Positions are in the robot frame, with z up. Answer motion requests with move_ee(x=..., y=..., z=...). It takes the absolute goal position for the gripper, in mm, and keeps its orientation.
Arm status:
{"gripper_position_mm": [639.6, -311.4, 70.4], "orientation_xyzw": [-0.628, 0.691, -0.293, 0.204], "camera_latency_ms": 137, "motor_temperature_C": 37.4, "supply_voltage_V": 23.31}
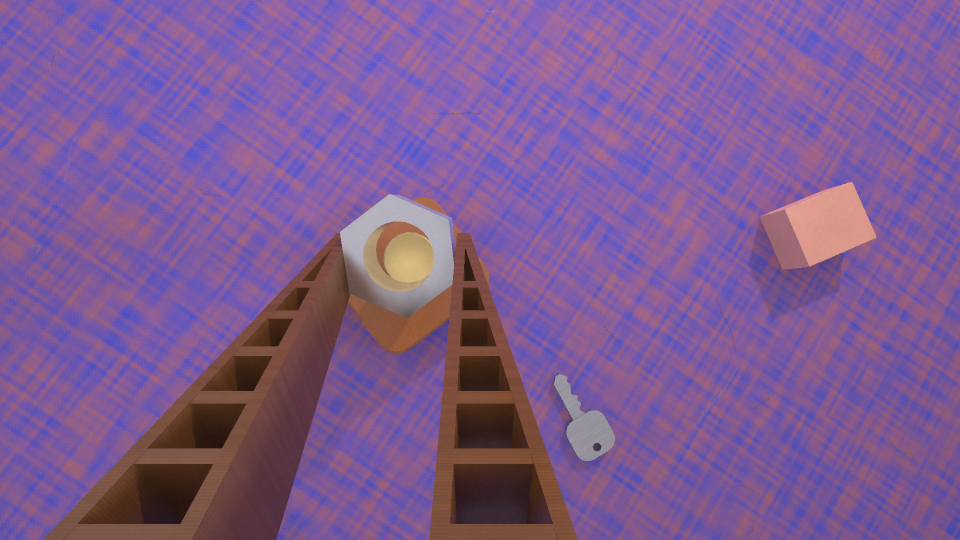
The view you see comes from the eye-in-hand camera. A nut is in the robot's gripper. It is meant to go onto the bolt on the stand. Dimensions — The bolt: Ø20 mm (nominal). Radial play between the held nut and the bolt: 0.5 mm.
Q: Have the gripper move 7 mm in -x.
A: move_ee(x=632.6, y=-311.4, z=70.4)
